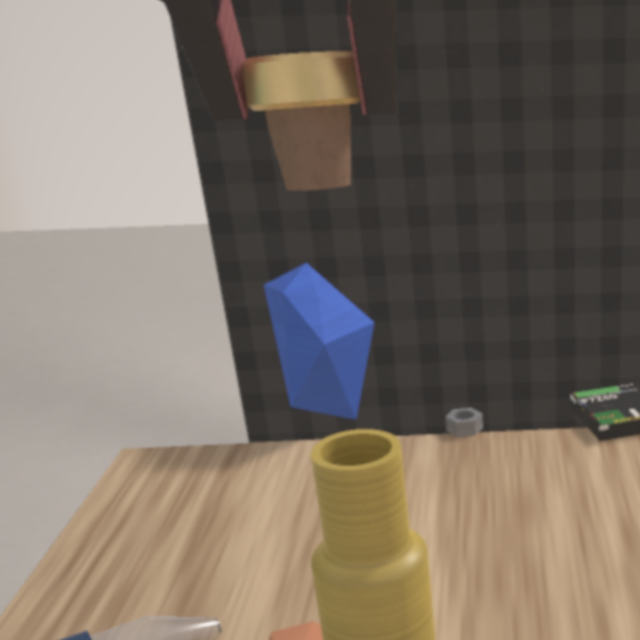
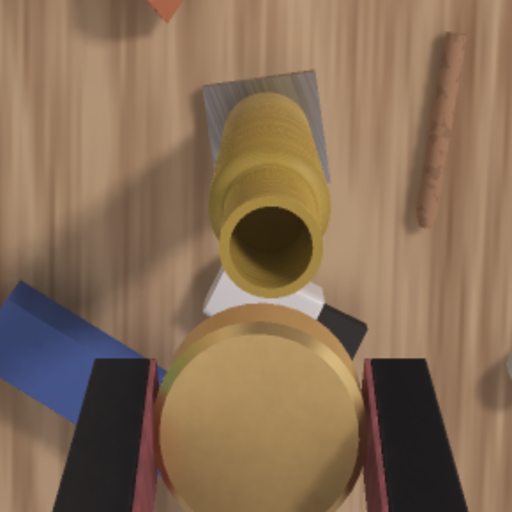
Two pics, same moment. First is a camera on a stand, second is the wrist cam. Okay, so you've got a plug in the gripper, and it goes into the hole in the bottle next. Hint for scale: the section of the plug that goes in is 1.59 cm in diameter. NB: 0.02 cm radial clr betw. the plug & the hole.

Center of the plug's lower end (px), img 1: (318, 186)
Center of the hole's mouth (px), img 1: (356, 449)
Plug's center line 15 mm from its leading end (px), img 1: (307, 106)
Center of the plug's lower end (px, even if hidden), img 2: (265, 356)
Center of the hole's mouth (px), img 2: (271, 247)
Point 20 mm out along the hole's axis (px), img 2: (272, 284)
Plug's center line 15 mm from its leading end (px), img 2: (261, 400)
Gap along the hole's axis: 57 mm
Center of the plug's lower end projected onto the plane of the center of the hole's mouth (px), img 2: (263, 226)
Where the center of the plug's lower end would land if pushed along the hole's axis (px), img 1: (351, 441)
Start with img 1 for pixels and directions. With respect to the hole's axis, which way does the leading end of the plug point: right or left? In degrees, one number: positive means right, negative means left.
+1
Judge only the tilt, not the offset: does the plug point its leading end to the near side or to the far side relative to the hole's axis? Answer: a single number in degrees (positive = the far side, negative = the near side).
-7
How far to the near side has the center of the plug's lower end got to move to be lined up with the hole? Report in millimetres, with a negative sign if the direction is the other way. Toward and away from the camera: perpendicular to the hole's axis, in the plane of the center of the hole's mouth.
+4
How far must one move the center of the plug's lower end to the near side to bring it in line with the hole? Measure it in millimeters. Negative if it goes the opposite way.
+4
